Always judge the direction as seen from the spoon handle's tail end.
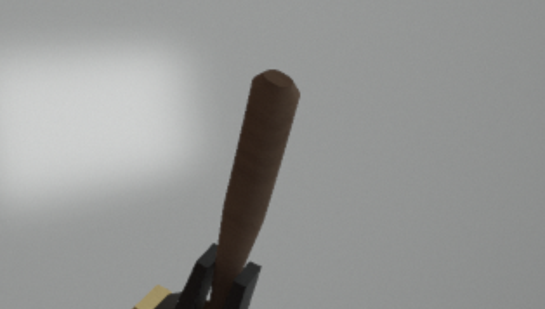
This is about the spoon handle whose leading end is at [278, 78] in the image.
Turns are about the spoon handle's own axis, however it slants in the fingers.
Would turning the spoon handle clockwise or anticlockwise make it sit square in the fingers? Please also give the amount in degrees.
Clockwise, 14 deg

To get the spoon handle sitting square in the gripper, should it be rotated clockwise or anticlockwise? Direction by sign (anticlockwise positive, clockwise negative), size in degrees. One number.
-14
